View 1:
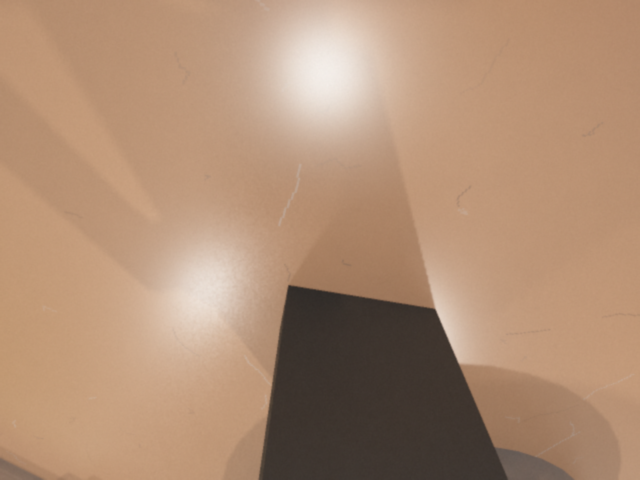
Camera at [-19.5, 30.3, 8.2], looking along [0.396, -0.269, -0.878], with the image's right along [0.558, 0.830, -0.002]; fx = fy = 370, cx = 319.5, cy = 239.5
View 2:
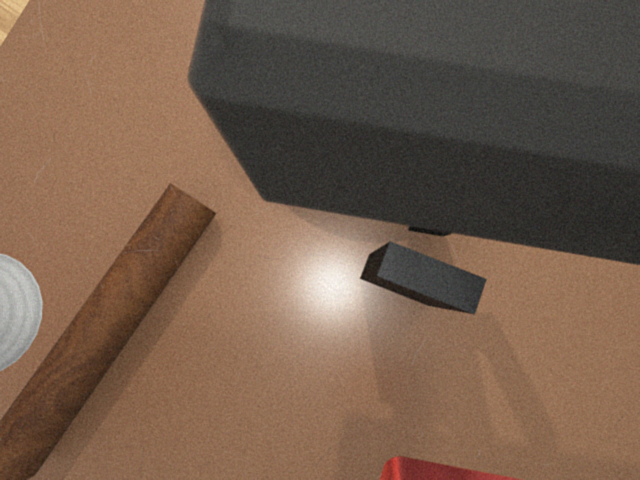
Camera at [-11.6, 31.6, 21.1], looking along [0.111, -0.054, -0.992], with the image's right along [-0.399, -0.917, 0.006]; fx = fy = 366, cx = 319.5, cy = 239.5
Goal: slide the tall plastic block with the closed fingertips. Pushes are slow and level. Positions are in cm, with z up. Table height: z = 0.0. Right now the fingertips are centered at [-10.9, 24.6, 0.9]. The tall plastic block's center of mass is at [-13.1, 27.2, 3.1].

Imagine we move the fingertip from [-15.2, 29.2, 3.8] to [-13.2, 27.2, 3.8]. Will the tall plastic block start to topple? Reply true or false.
true
